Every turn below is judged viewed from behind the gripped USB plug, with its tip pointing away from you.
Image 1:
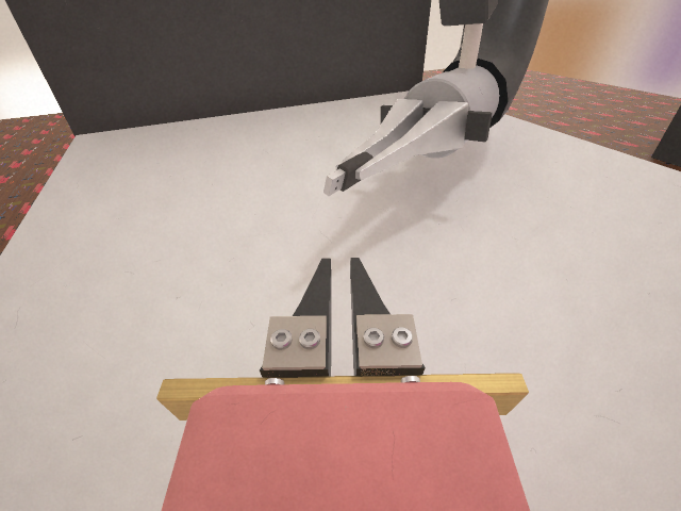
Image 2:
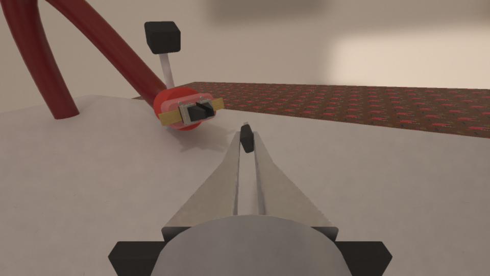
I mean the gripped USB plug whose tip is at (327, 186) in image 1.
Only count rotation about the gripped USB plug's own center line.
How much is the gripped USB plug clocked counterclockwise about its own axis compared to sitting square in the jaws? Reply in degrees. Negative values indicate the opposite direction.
+22
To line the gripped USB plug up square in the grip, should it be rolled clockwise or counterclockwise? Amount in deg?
clockwise, 22°
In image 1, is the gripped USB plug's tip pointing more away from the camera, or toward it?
toward
